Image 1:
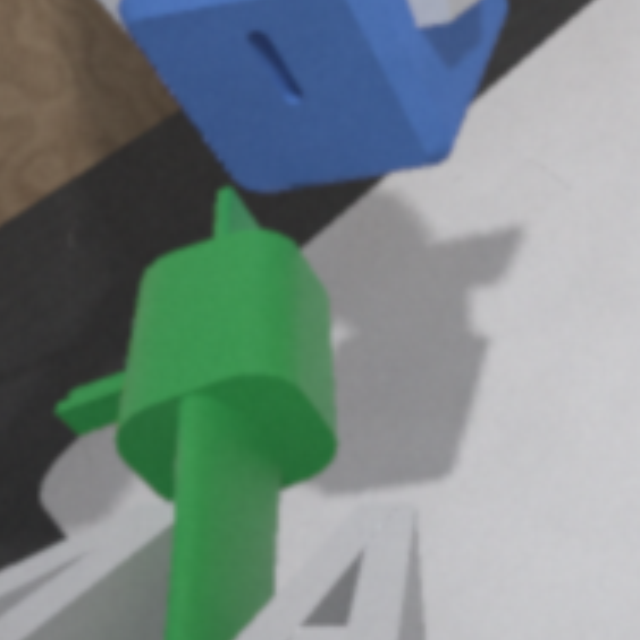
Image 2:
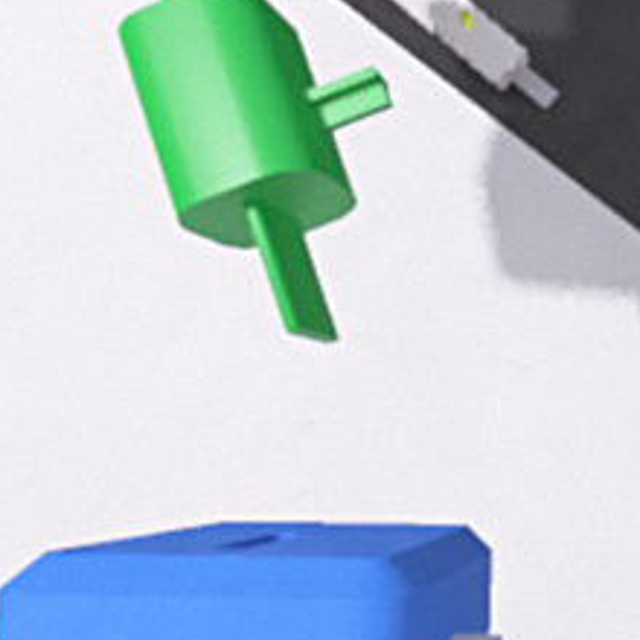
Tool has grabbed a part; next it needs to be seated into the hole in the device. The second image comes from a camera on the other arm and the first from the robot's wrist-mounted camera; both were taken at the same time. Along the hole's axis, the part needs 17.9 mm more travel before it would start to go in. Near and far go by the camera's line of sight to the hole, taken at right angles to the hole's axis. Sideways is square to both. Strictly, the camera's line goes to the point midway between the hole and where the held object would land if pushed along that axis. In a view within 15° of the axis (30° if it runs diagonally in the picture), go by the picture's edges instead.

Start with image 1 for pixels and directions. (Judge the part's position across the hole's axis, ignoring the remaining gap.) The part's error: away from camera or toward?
Away from the camera.
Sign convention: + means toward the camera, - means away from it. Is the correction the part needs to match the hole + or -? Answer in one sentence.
The correction is +.
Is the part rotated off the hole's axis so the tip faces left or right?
Left
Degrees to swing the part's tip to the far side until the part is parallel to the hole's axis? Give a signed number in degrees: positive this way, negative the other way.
-16.7
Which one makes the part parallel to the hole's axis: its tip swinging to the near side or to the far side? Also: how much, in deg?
Near side, 16.7°
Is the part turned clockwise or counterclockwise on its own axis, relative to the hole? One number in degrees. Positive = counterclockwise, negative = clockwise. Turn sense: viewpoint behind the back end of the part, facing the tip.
-2.2
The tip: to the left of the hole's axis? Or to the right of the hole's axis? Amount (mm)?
Right, 5.5 mm
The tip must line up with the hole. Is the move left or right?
Left
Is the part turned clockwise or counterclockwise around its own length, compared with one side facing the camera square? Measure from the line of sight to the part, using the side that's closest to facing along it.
Counterclockwise
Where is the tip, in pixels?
(244, 218)
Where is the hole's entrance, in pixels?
(276, 68)
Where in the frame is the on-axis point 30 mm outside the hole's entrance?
(150, 248)
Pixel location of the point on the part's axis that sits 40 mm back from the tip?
(228, 532)
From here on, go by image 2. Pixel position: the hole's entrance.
(259, 540)
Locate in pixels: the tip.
(314, 337)
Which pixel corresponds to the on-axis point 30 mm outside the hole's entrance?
(280, 185)
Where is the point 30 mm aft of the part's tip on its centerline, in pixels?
(219, 52)
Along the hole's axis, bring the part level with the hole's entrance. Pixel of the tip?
(304, 531)
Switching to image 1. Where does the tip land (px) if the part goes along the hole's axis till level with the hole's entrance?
(304, 119)
